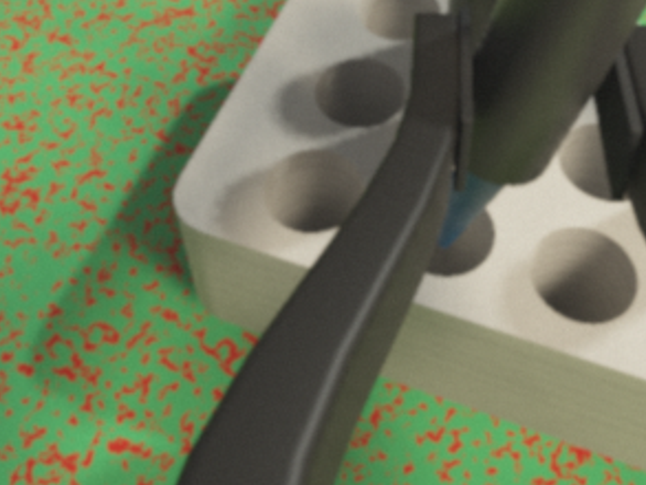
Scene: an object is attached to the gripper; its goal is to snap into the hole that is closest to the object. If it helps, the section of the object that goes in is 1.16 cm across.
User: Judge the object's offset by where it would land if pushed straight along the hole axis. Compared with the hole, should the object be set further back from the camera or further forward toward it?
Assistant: Further back
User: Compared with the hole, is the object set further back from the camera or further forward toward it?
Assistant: Further forward
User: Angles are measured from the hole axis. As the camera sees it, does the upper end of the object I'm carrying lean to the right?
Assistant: Yes
